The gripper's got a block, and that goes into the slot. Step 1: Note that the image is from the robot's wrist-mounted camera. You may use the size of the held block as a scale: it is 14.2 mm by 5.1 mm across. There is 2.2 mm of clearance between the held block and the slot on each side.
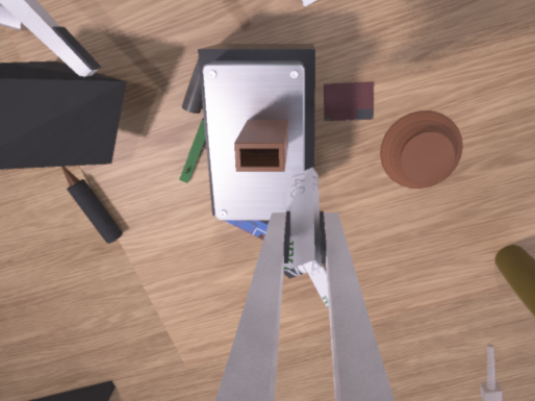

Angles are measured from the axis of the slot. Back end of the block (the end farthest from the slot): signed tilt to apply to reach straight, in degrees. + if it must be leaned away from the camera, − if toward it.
-19°
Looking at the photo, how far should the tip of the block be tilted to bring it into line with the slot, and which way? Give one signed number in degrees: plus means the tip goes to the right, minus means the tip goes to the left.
3°
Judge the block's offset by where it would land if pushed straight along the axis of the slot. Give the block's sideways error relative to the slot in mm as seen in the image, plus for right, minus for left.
+21.3 mm
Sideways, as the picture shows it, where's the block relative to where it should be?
Too far right
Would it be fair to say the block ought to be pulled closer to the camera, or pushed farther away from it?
pulled
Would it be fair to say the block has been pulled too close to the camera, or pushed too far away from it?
pushed
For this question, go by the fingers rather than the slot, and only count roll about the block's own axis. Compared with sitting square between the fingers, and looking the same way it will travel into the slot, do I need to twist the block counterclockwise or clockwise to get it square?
clockwise
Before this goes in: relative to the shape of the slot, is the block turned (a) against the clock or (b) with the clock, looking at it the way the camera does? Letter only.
a
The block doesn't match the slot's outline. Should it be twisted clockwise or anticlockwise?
clockwise
